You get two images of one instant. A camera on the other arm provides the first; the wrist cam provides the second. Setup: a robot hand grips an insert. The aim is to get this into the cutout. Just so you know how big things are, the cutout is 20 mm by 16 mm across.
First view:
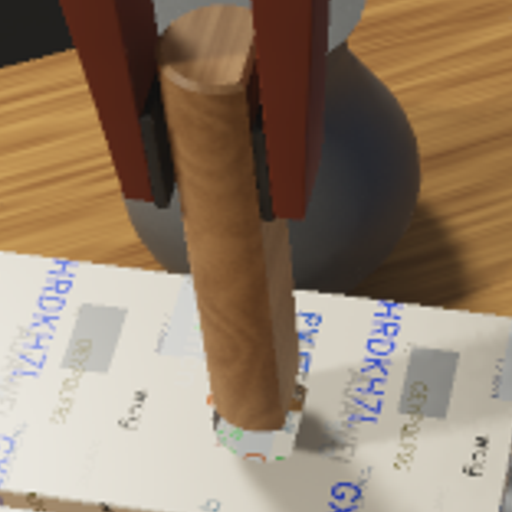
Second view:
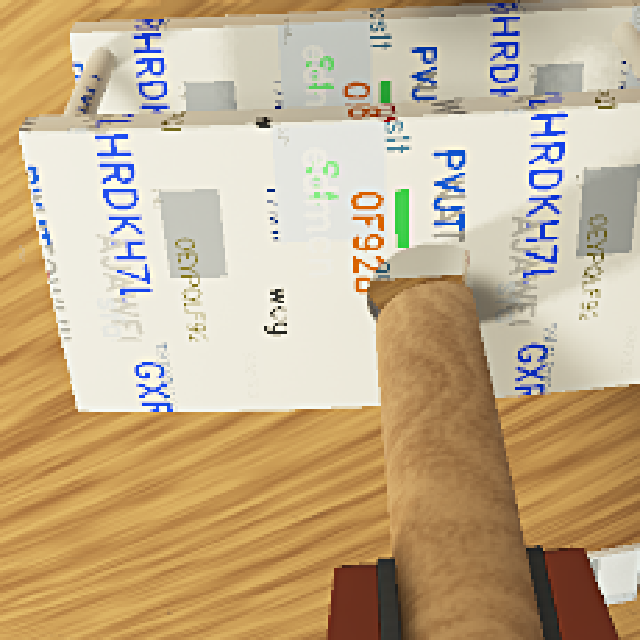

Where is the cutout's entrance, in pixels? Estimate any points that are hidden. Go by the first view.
(267,417)
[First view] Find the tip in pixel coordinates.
(264,395)
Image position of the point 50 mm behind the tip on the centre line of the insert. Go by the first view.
(237,183)
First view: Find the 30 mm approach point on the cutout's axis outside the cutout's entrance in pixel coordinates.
(253,303)
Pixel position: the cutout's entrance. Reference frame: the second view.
(429,294)
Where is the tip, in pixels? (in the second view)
(435,326)
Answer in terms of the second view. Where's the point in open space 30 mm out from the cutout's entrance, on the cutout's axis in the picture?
(450,425)
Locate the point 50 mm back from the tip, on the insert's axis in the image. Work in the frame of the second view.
(474,584)
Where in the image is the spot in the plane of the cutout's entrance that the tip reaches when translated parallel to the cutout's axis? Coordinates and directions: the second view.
(430,297)
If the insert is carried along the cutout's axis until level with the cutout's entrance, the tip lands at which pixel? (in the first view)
(267,420)
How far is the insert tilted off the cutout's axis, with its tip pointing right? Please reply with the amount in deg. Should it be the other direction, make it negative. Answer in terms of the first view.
0
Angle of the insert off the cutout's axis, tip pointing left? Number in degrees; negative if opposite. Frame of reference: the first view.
0
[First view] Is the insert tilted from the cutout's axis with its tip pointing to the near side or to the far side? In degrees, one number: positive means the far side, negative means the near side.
0
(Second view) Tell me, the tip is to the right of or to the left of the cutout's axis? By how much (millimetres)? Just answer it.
right, 0.1 mm
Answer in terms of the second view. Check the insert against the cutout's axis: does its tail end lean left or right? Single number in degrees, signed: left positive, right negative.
0
